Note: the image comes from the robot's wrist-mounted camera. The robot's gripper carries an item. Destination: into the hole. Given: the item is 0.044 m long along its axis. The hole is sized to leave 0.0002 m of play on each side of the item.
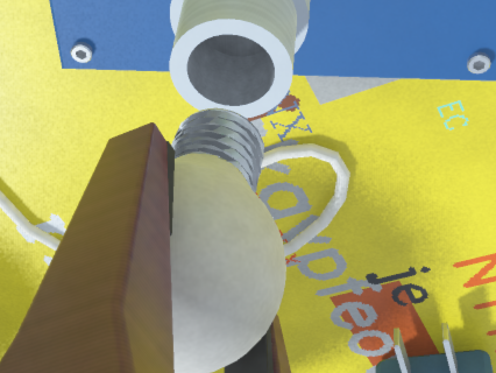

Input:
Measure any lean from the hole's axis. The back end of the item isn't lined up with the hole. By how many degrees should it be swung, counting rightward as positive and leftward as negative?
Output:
+5°
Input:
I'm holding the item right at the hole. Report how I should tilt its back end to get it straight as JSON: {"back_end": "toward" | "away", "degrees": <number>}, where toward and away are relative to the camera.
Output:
{"back_end": "away", "degrees": 10}
